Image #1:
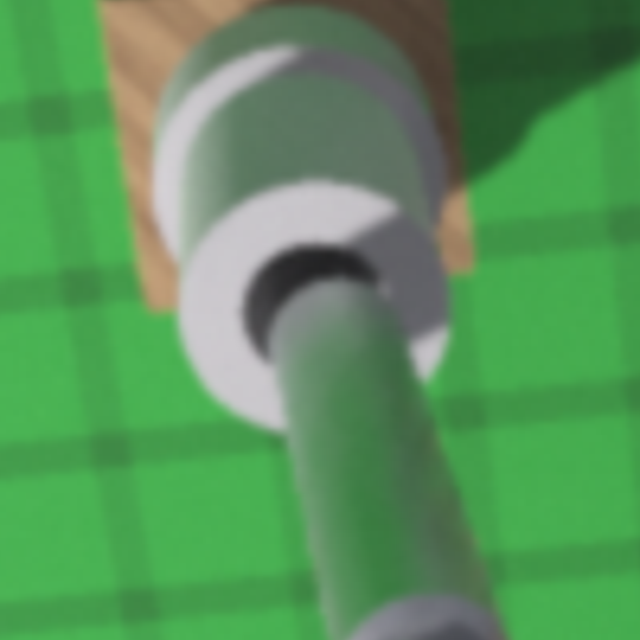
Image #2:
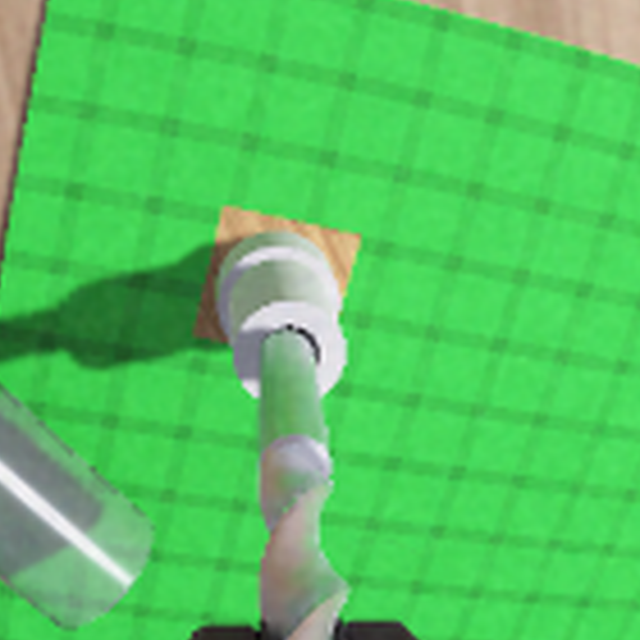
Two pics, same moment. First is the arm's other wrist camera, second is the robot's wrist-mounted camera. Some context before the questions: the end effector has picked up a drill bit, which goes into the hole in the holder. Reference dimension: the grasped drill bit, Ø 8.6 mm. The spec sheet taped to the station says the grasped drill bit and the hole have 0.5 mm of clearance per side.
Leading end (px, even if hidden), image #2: [285, 355]
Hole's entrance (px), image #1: [315, 311]
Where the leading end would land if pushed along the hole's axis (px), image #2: [284, 348]
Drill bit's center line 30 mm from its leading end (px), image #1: [399, 572]
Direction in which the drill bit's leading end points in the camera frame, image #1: [-0.09, -0.36, 0.93]
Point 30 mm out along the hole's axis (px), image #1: [344, 528]
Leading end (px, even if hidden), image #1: [335, 336]
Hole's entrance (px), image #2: [289, 354]
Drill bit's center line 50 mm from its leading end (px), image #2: [297, 509]
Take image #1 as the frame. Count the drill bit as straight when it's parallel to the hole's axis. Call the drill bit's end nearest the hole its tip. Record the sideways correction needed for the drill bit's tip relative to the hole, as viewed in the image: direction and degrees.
Right, 3°
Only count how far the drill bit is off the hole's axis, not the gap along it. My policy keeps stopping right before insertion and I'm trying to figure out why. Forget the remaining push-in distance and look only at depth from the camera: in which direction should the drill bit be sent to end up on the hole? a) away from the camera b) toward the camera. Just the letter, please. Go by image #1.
b
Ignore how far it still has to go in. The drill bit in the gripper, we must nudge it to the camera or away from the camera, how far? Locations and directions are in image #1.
To the camera, 0.8 mm.
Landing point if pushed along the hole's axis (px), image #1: [333, 320]
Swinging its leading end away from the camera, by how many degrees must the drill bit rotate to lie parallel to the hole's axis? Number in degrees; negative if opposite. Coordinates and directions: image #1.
1
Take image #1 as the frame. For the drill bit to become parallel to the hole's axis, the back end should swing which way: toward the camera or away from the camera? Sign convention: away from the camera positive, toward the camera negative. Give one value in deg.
-1
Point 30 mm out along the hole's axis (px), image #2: [306, 440]
